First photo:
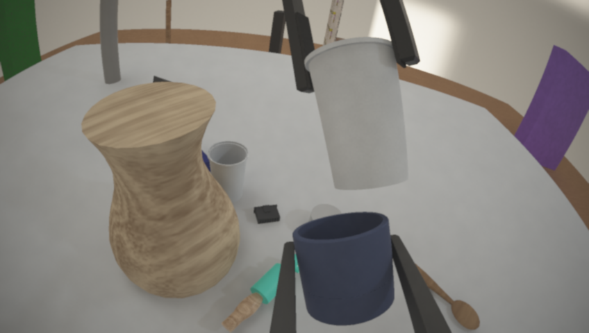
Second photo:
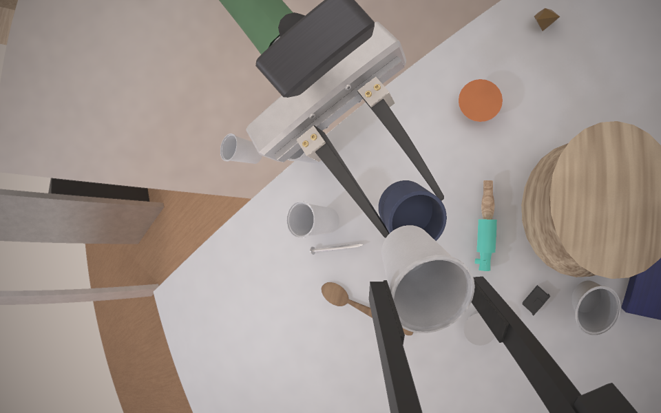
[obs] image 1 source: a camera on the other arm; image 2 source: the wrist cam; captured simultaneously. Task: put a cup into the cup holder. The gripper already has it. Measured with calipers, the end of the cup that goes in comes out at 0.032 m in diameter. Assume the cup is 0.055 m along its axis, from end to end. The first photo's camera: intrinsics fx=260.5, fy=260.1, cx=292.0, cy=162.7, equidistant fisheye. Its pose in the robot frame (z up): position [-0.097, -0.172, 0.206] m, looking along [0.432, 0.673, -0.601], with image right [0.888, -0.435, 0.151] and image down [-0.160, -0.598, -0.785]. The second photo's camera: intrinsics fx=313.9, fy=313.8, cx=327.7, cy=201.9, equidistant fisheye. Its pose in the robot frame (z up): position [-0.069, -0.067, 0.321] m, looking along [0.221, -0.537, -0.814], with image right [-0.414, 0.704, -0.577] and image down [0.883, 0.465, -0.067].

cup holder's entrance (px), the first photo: x=340, y=224
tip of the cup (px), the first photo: x=371, y=182
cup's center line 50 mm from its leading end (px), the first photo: x=353, y=67
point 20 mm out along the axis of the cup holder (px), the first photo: x=332, y=177
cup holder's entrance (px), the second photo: x=418, y=221
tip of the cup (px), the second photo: x=407, y=250
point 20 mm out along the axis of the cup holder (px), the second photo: x=428, y=232
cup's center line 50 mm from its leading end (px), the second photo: x=430, y=291
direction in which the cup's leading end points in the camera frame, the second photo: [0.01, -0.26, 0.97]
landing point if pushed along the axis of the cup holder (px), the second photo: x=401, y=241
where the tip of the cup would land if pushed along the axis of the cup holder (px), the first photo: x=375, y=214
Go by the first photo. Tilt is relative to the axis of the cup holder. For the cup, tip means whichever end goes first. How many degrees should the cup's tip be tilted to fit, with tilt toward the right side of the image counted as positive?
2.0°
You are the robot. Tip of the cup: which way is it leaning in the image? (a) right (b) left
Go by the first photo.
b
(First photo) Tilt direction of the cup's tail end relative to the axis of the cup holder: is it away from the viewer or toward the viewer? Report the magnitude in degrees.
toward, 1.1°
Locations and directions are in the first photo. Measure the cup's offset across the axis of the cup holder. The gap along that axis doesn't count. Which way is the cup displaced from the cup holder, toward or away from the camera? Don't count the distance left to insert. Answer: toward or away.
away
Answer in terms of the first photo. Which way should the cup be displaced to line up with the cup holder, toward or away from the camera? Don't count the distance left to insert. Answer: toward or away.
toward
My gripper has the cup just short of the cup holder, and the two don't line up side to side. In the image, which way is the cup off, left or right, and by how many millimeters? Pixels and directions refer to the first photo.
Right, 15.6 mm
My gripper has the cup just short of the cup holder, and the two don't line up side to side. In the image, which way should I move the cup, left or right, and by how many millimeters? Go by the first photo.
Left, 15.6 mm
